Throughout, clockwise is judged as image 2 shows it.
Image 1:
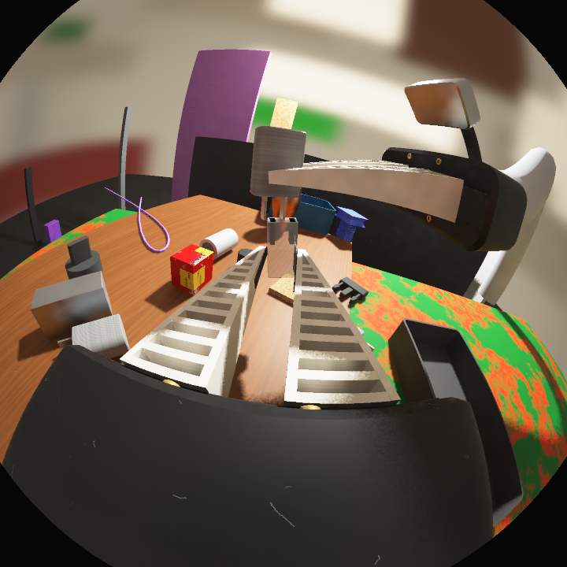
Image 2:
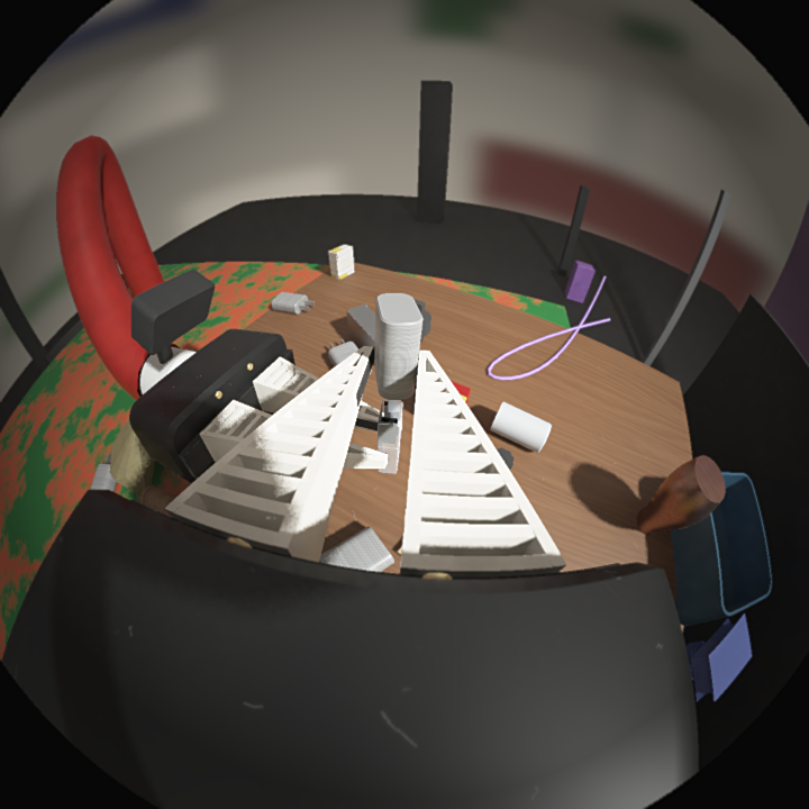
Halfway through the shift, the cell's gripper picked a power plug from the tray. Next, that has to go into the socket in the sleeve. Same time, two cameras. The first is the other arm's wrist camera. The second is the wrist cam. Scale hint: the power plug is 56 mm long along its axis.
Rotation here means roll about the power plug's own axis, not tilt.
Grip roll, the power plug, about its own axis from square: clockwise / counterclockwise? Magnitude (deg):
Counterclockwise, 15°

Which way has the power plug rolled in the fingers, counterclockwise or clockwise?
Counterclockwise
